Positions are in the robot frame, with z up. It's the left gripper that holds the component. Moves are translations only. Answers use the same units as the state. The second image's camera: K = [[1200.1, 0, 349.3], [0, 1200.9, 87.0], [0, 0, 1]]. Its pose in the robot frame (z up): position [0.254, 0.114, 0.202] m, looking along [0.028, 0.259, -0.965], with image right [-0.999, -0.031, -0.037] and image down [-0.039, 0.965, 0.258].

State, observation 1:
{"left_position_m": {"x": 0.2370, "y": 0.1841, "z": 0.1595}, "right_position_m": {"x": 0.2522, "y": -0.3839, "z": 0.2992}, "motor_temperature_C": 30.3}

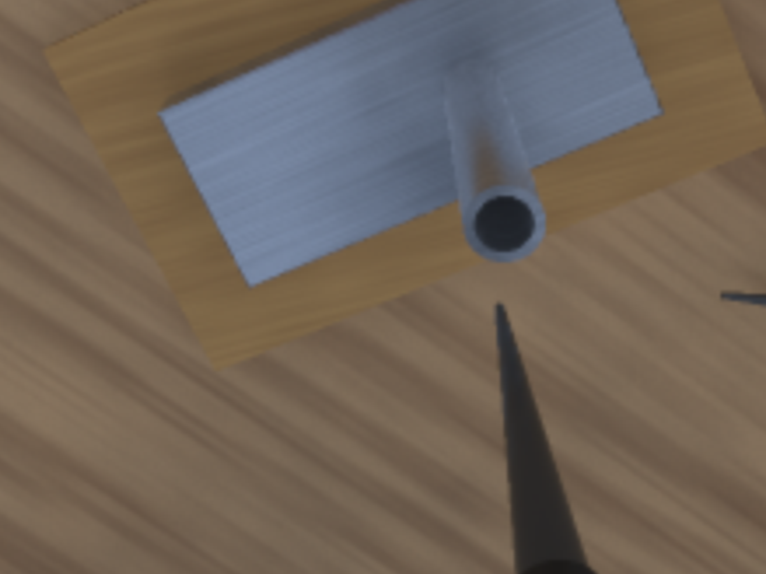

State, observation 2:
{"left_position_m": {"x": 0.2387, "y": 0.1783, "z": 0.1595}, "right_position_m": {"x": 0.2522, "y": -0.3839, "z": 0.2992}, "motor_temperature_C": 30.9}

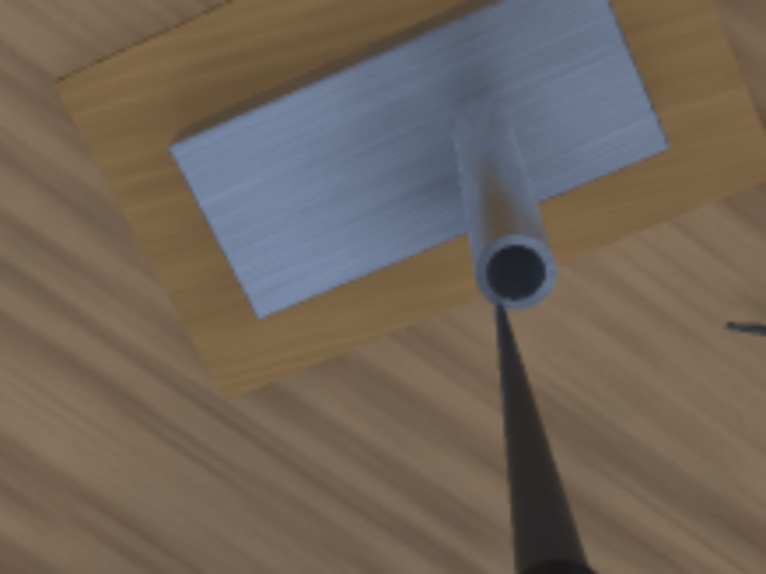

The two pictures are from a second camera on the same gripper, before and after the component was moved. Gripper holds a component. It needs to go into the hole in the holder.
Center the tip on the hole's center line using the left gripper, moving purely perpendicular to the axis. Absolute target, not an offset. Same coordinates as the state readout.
{"x": 0.2371, "y": 0.1740, "z": 0.1595}
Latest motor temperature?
30.9 C
